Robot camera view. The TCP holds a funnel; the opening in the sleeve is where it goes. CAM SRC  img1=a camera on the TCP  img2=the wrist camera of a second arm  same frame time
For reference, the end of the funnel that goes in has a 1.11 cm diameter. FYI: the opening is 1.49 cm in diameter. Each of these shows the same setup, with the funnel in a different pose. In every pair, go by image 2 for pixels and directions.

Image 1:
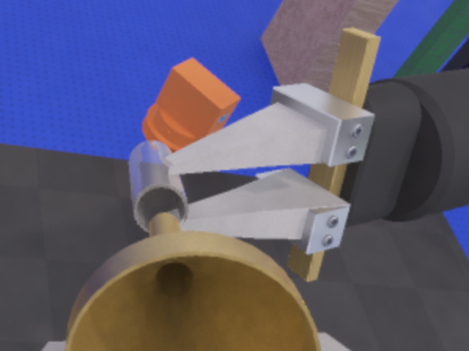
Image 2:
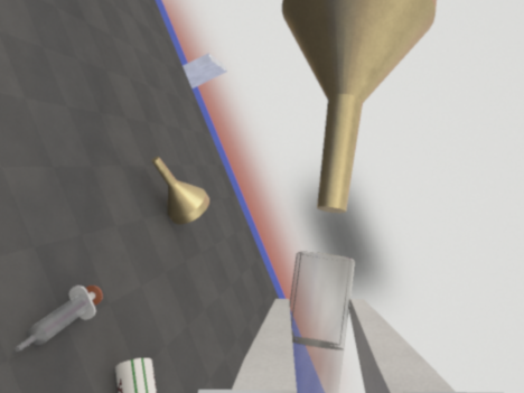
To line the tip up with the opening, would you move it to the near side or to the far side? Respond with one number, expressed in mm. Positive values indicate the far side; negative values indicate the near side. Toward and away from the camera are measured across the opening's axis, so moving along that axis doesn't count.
0
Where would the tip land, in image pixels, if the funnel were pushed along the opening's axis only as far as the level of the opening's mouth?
(325, 256)
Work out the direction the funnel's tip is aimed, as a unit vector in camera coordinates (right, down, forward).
[-0.15, 0.97, -0.18]

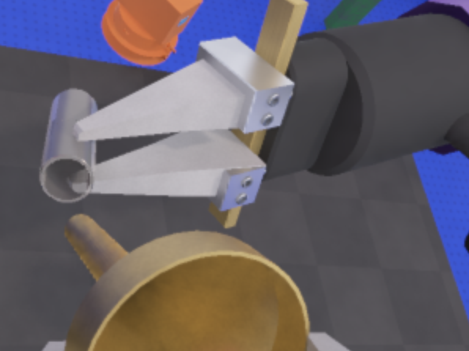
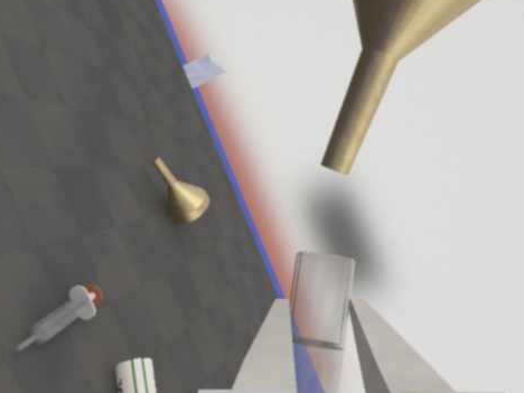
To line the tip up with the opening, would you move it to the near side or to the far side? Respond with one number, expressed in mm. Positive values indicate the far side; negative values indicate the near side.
5
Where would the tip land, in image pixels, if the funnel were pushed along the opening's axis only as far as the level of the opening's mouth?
(323, 254)
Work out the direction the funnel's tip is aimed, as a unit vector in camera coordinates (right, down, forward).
[-0.35, 0.92, 0.17]

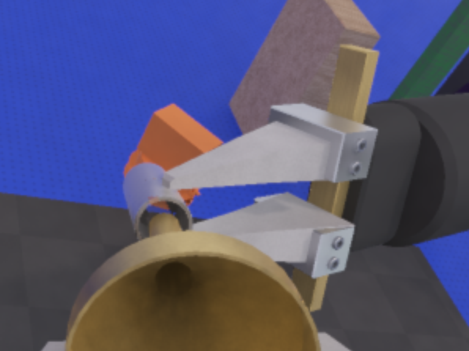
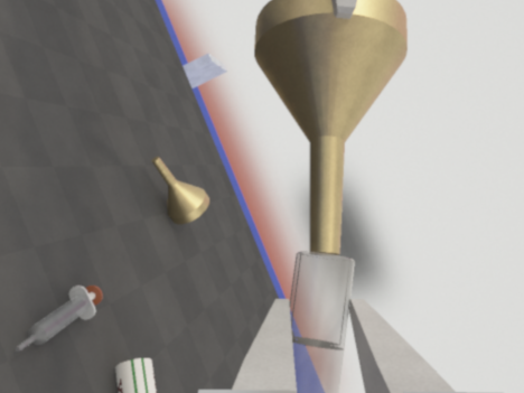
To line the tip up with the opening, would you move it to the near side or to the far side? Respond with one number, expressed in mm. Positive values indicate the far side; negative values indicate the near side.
0
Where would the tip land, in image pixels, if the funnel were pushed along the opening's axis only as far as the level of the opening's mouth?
(324, 256)
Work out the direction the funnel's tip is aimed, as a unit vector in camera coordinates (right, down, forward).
[-0.05, 0.97, -0.22]
